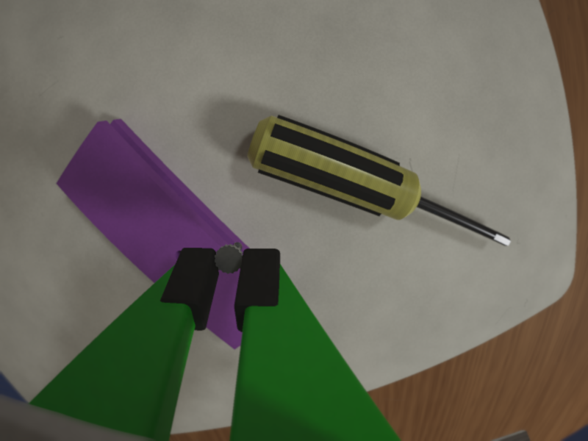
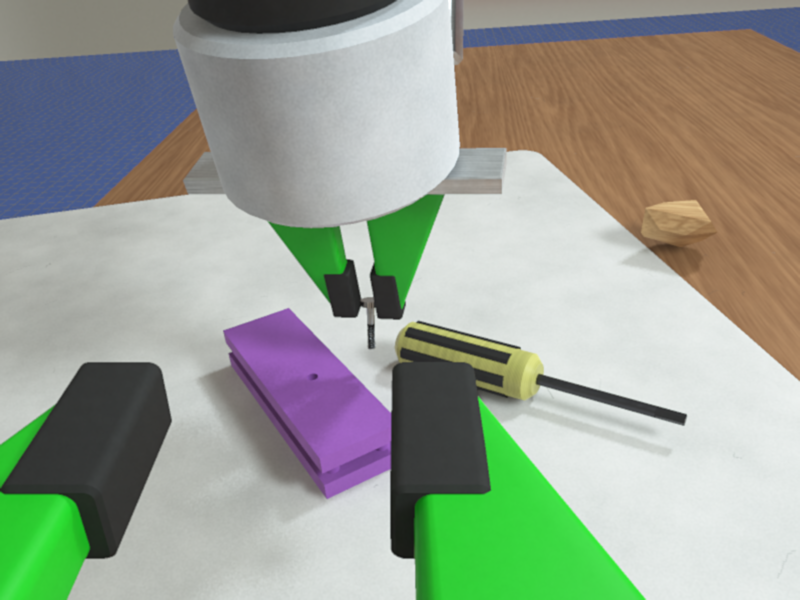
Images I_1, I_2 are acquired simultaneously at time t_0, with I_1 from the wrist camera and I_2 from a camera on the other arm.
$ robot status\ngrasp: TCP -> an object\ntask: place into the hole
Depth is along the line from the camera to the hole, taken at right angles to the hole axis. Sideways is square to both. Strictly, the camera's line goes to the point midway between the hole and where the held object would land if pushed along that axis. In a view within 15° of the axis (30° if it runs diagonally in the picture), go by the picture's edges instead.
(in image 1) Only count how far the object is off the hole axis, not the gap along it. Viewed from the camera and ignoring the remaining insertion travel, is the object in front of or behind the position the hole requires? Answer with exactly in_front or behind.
in_front
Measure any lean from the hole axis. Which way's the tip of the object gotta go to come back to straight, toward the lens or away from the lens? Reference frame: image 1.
Toward
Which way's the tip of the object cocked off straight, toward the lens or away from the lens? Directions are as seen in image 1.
Away
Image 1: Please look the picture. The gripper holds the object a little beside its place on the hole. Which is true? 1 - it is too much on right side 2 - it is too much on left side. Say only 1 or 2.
1
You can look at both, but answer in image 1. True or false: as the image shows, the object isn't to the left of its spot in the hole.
True
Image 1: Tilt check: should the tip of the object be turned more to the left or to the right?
left
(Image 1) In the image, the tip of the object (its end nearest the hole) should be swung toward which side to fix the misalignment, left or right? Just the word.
left
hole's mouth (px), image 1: [180, 256]
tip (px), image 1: [237, 246]
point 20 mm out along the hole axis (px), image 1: [162, 285]
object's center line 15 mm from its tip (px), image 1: [230, 256]
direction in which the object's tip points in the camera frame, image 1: [-0.02, -0.10, 1.00]
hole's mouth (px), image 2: [312, 376]
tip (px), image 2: [371, 348]
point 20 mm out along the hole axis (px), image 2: [305, 331]
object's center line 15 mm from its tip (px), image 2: [370, 309]
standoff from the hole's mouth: 9 mm
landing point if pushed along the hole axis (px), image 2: [373, 368]
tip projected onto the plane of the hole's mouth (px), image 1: [240, 235]
